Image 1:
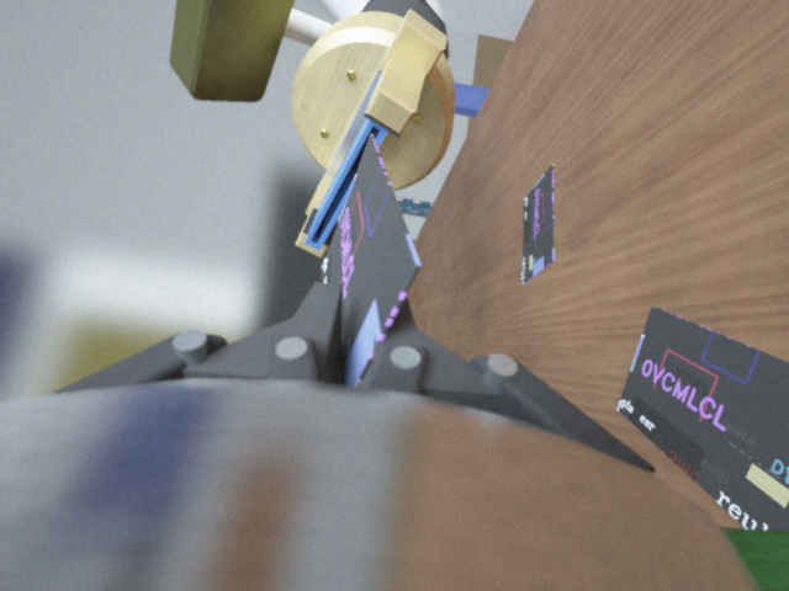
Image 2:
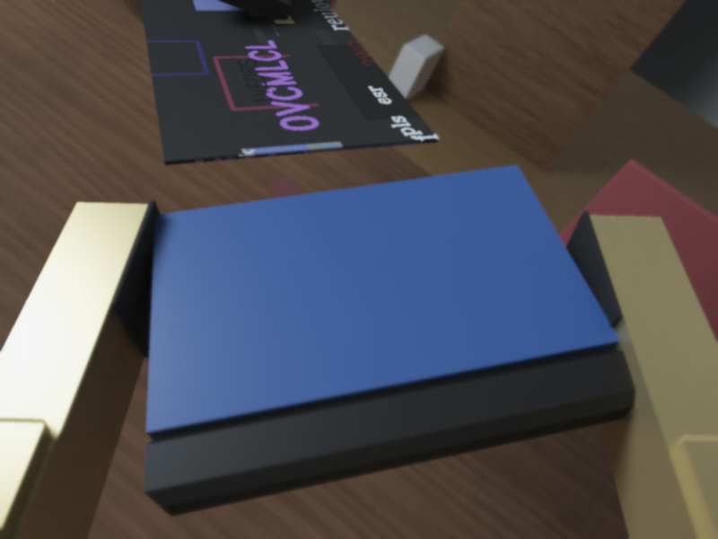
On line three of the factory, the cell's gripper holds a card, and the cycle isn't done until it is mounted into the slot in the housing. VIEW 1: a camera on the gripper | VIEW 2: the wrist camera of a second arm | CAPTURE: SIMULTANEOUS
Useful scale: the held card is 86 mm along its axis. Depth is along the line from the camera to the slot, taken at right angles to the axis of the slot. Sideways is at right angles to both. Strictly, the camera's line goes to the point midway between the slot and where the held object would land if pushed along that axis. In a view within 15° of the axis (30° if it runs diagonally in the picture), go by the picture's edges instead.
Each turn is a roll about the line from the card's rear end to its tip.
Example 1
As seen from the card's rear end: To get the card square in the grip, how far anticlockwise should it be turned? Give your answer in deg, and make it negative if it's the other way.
17
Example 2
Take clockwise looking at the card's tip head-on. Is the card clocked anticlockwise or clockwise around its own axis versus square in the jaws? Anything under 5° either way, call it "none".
anticlockwise
